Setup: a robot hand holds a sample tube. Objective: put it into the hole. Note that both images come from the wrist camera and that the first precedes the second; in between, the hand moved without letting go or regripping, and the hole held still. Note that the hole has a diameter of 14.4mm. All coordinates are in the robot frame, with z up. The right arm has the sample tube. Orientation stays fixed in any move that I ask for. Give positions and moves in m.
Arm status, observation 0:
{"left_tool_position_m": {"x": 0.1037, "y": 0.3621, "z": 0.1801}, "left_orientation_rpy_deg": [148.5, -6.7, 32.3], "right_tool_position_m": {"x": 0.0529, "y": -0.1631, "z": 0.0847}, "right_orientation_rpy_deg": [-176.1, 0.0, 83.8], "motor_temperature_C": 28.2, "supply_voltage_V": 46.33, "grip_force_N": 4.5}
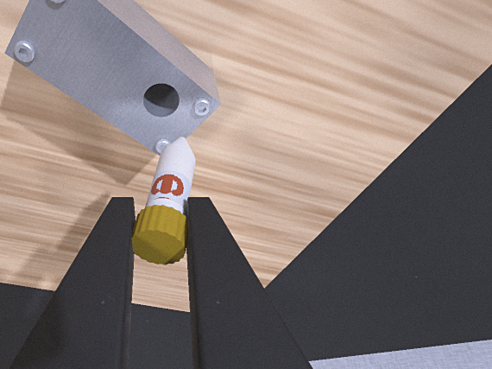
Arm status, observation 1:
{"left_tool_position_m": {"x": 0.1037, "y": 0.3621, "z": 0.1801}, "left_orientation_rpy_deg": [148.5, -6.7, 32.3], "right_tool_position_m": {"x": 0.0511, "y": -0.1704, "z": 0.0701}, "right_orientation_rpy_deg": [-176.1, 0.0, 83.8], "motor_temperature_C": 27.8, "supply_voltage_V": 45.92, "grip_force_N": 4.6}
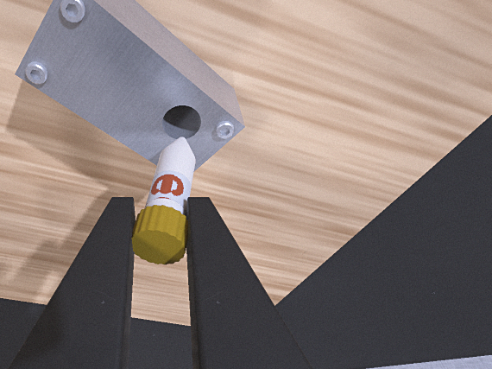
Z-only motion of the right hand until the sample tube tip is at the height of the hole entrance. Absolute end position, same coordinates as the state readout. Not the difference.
{"x": 0.0511, "y": -0.1704, "z": 0.0637}

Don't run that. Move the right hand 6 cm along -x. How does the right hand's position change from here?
{"x": -0.0600, "y": 0.0000, "z": 0.0000}
